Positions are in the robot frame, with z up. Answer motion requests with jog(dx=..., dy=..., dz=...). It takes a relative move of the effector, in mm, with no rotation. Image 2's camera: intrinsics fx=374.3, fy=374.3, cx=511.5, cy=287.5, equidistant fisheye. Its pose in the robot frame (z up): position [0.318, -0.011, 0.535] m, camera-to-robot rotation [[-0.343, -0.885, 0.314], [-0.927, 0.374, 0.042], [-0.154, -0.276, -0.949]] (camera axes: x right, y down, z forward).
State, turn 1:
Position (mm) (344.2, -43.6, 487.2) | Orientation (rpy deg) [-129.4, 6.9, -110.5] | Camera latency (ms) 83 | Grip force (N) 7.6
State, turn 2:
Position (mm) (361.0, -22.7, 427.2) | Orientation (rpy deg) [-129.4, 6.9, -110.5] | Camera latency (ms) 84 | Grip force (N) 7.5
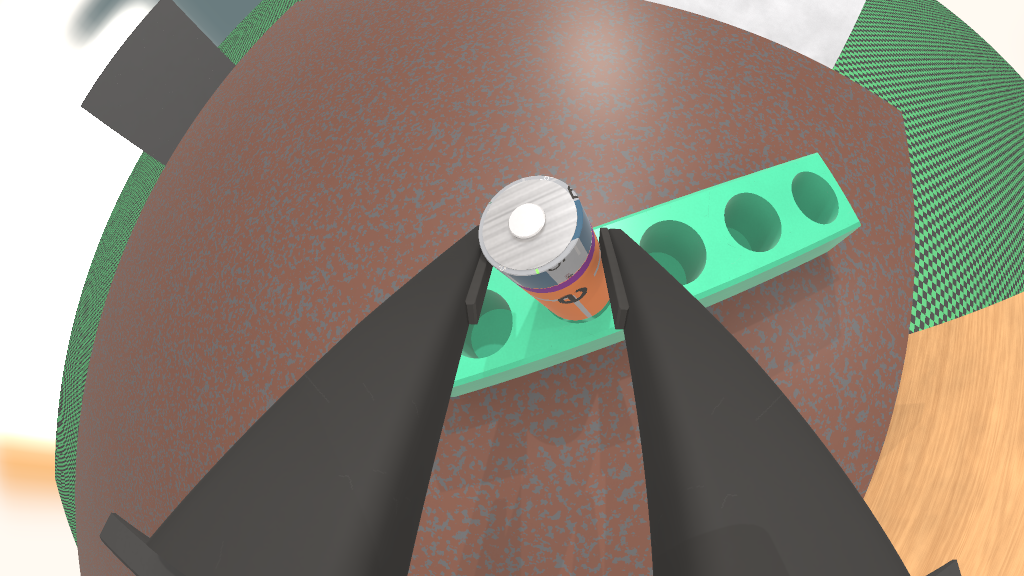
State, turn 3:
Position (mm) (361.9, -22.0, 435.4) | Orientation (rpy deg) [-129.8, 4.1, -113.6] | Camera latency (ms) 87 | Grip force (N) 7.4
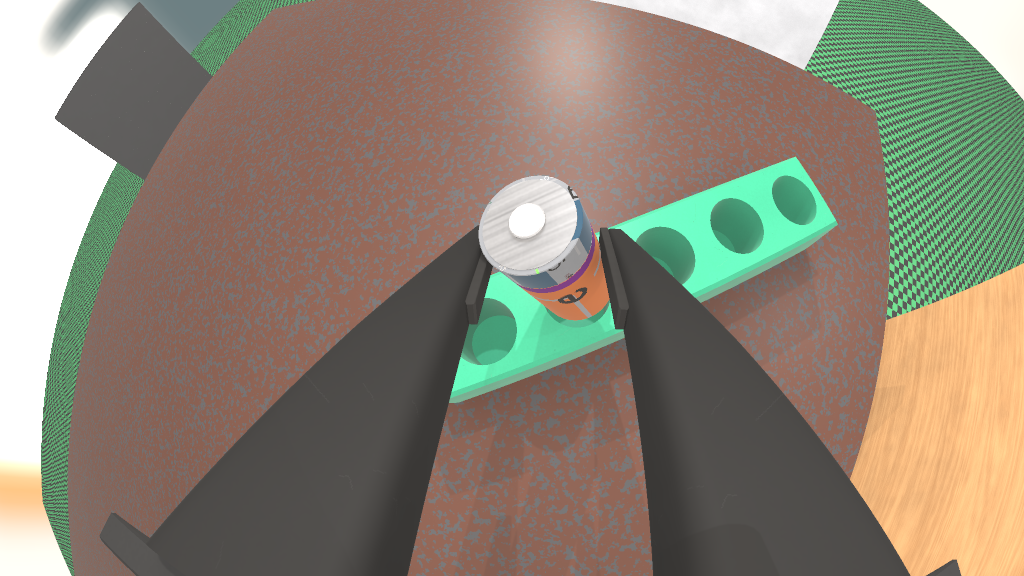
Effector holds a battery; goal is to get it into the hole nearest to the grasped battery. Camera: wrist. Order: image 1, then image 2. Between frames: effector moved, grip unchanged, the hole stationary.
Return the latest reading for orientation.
[-129.8, 4.1, -113.6]

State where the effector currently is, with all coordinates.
(361.9, -22.0, 435.4)

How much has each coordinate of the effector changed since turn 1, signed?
(17.7, 21.6, -51.8)

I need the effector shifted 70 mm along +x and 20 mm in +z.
jog(dx=70.0, dy=0.0, dz=20.0)
